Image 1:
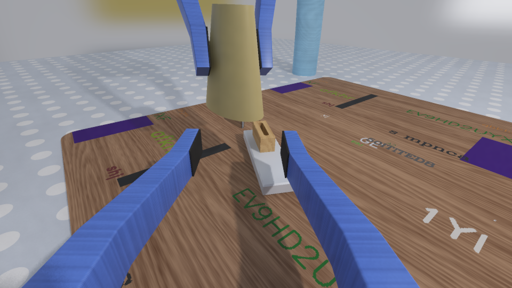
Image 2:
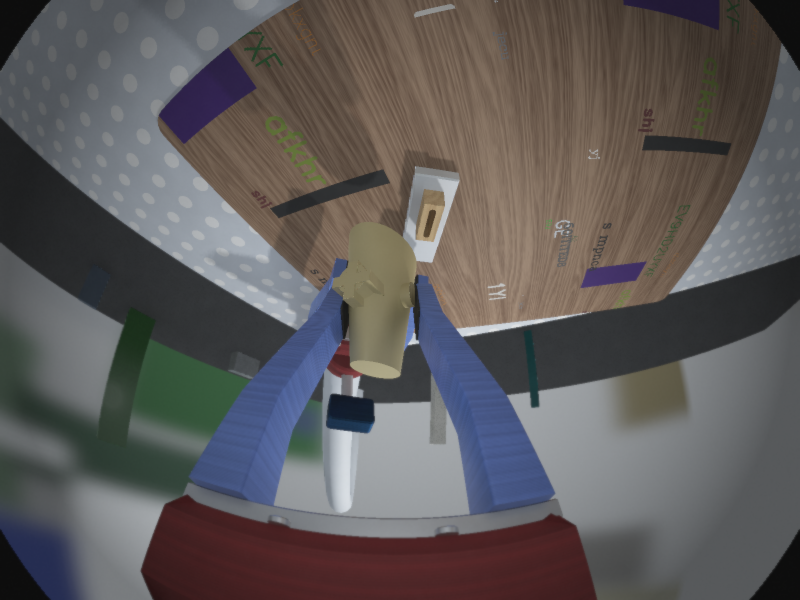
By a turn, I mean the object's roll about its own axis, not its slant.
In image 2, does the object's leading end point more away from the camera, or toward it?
away

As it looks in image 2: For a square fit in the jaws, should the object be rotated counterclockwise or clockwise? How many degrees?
clockwise, 24 degrees
